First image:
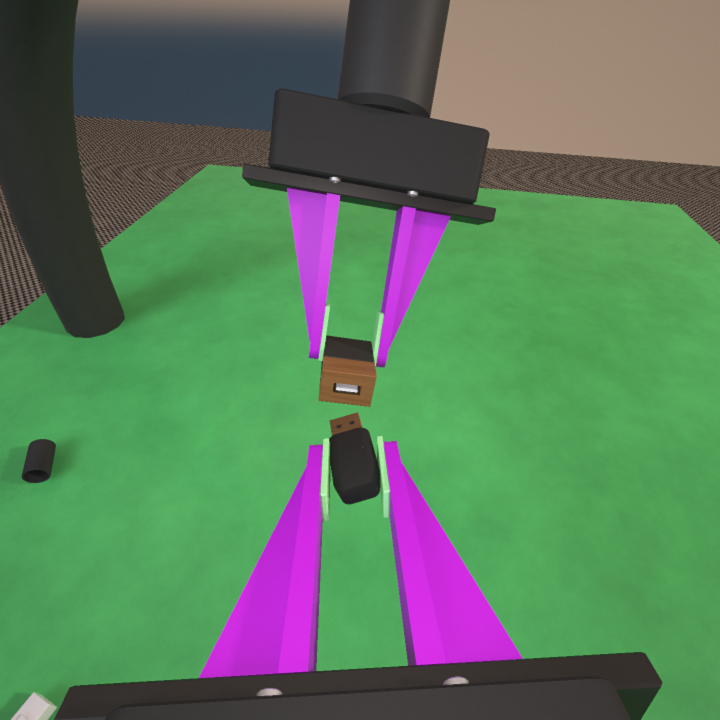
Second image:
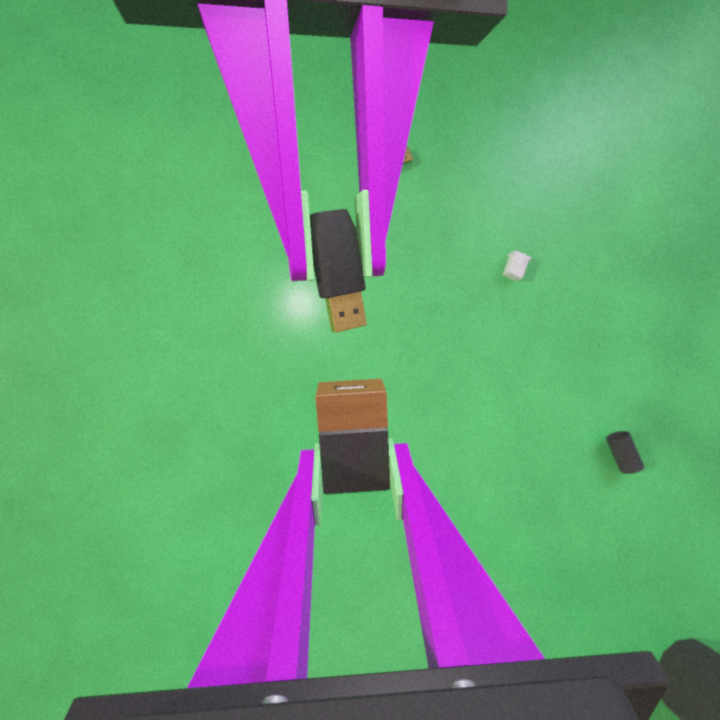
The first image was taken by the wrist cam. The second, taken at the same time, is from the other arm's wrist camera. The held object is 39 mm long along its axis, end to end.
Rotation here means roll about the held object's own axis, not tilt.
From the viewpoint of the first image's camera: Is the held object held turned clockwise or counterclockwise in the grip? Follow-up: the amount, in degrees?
12° counterclockwise
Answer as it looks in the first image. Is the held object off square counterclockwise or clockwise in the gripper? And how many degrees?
12° counterclockwise
